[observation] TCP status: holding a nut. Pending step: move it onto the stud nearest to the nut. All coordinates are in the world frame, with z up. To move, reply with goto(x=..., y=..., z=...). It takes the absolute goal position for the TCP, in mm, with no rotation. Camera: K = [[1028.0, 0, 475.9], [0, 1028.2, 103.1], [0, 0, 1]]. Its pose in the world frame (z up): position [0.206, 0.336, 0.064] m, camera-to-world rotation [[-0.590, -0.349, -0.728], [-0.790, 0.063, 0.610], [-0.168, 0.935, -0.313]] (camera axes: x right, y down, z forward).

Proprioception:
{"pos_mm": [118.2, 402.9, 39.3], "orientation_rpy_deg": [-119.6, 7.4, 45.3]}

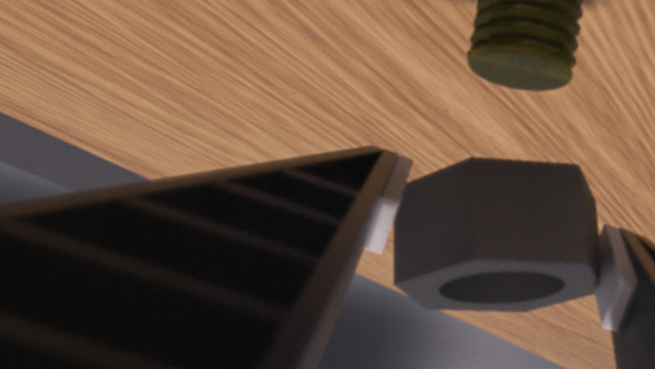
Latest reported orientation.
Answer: [-119.6, 7.4, 45.3]
